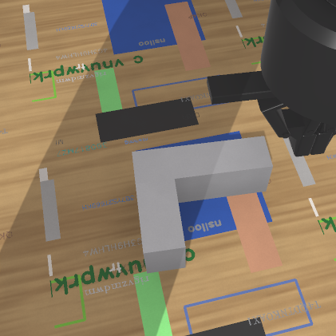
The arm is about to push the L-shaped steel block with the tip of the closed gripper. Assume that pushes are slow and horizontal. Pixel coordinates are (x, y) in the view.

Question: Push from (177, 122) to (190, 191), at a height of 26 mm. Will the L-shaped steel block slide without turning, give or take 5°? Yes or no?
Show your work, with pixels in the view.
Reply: In the view, it goes mostly down.
The center of mass is at (187, 190). Projected to the push's height, it's at (187, 182).
The push's line passes through the center of mass.
Pushing down, through the center of mass, slides it with almost no turn.
Answer: Yes
